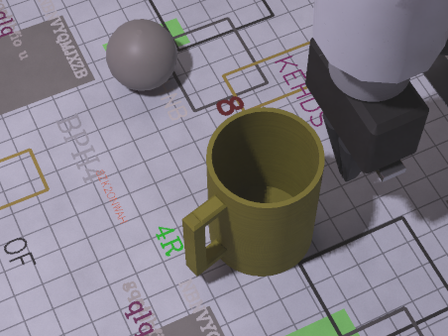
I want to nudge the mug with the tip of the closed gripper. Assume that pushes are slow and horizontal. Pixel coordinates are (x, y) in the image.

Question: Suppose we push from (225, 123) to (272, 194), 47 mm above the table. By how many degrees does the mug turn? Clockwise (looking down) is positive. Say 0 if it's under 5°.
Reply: 15
